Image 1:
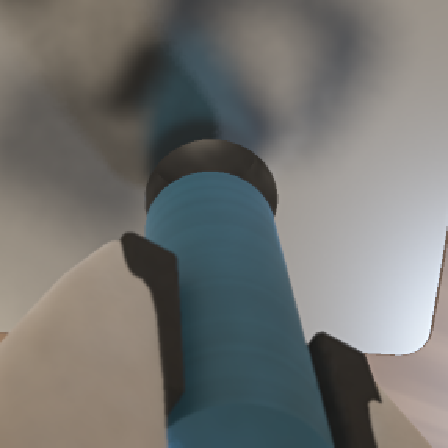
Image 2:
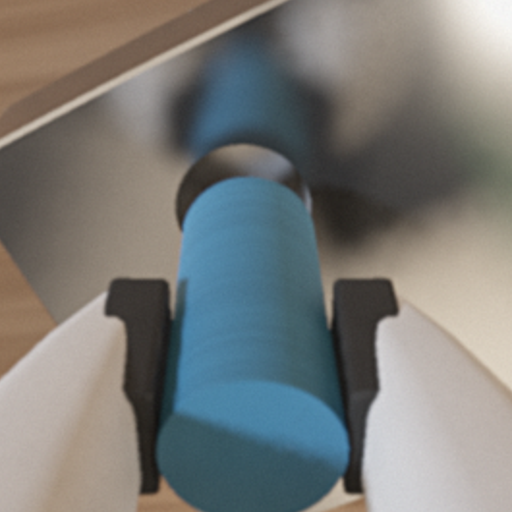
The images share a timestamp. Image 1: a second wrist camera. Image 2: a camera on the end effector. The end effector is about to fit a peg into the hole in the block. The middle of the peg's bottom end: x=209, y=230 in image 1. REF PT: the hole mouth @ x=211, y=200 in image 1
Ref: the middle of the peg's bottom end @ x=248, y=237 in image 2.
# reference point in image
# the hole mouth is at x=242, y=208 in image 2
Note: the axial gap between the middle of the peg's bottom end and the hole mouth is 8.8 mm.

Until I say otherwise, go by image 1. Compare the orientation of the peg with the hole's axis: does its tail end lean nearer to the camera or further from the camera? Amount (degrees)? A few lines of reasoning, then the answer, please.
Leading end at x=209, y=230
30 mm back along its center line: x=227, y=390
If it were straight, that would be at x=230, y=391
The difference has a component of 2.0 px nearer to the camera
At about 8.79 px/mm, that's 2.0 / 8.79 = 0.2 mm
Its tail end leans asin(0.2 / 30) = 0° that way
Answer: 0°
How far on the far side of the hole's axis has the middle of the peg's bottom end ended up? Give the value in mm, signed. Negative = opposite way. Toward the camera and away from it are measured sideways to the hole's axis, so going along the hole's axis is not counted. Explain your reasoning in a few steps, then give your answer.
Image 1: leading end at x=209, y=230, hole at x=211, y=200
Image 2: leading end at x=248, y=237, hole at x=242, y=208
Let g be the gap along the axis, d the offset away from image 1's camera, and s the offset to the right in image 1
s ≈ -0.7 mm
In image 1 it looks 3.8 mm out along the axis: 0.48 g + 0.88 d + 0.01 s = 3.8
In image 2 it looks 3.7 mm out along the axis: 0.43 g - 0.69 d + 0.58 s = 3.7
Solving: g = 8.8 mm, d = -0.5 mm
Answer: -0.5
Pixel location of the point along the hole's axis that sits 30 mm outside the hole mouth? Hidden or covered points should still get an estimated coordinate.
x=230, y=337
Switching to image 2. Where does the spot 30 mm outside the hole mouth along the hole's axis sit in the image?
x=240, y=329
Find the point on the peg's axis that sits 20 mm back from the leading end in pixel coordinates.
x=250, y=322
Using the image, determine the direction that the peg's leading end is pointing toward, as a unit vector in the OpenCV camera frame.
[-0.01, -0.44, 0.90]
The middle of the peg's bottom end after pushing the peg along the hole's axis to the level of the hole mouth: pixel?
x=248, y=207
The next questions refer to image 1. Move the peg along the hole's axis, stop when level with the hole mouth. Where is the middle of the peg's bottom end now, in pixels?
x=205, y=198
